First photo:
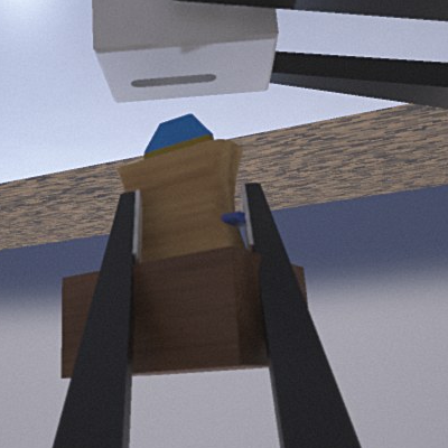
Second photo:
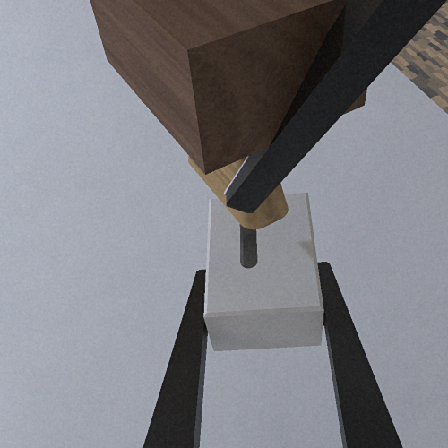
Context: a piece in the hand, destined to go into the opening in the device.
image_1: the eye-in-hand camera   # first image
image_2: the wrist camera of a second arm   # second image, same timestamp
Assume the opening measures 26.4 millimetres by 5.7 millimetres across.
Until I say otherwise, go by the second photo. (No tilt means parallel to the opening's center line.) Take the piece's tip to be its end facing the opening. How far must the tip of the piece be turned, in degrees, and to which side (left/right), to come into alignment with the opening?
2 degrees, right
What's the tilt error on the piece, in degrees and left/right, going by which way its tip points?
2° left
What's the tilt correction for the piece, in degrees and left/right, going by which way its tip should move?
2° right
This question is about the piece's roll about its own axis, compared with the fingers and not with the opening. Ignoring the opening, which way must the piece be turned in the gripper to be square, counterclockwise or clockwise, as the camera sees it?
It must be turned clockwise in the gripper.
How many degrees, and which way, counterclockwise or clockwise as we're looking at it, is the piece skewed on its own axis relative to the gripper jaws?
31 degrees counterclockwise
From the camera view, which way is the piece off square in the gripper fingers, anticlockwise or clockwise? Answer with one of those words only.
anticlockwise
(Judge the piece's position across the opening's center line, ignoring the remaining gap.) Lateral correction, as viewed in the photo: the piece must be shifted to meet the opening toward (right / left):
Right
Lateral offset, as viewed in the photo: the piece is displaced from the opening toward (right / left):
Left
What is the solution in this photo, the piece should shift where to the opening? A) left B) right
B
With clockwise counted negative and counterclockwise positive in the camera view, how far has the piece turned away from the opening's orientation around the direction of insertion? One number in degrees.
+31°
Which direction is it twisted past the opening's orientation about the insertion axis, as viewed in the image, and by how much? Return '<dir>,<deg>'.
counterclockwise,31
